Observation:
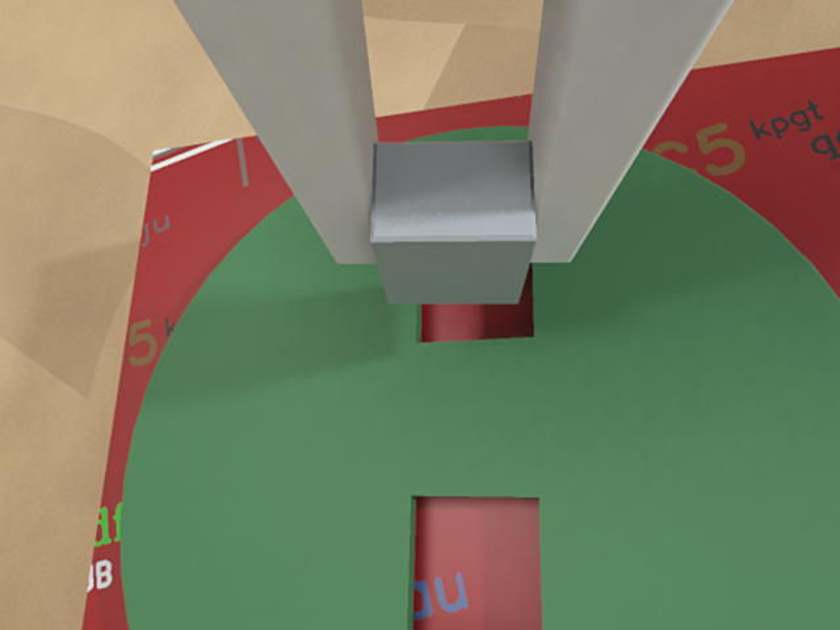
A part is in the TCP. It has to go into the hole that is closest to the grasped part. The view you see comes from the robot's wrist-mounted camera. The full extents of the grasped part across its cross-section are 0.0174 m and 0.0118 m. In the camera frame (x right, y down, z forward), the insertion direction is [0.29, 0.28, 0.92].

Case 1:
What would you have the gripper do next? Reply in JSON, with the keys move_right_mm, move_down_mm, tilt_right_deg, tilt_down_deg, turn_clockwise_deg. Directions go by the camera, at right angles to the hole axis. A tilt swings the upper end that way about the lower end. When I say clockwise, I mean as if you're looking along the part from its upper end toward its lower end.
{"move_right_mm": 0.0, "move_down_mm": 1.1, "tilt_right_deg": -14, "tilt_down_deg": 0, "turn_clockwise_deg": 1}
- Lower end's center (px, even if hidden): [452, 264]
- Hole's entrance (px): [473, 300]
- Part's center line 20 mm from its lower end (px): [452, 198]
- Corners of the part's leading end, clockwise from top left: [394, 228], [511, 227], [514, 301], [392, 301]
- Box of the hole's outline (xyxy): [415, 256, 534, 343]
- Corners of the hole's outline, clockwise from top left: [417, 266], [532, 256], [534, 337], [415, 343]
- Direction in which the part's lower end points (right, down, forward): [0.05, 0.29, 0.96]
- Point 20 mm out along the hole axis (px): [439, 253]
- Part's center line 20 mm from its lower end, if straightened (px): [408, 201]
